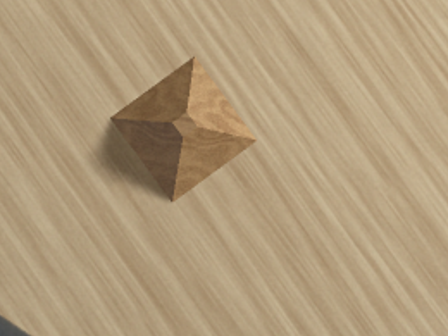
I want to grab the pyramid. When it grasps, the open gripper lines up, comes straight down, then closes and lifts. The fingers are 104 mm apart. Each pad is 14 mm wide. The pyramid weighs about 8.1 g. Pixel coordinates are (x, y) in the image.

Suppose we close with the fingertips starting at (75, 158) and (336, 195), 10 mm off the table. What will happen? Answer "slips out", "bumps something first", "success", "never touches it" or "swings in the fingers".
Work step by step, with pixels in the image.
Way in: clear.
The fingers overlap it by 4 mm from their tips.
They meet a corner or a slope.
That's too steep for friction to hold.
Answer: slips out
